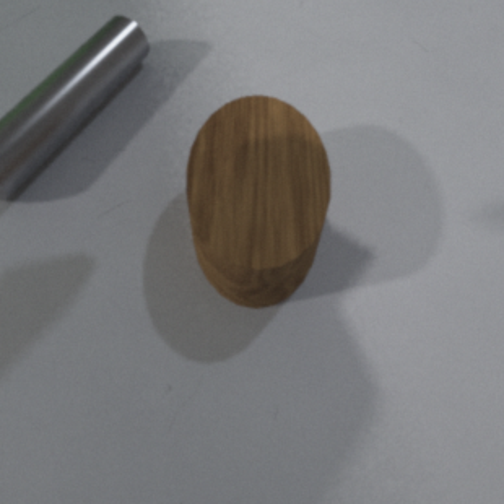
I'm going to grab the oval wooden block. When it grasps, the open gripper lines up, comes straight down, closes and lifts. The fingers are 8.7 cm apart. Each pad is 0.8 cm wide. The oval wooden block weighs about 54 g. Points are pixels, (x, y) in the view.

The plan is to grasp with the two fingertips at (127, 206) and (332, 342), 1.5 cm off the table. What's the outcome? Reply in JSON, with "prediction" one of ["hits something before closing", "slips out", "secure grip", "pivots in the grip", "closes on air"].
{"prediction": "slips out"}
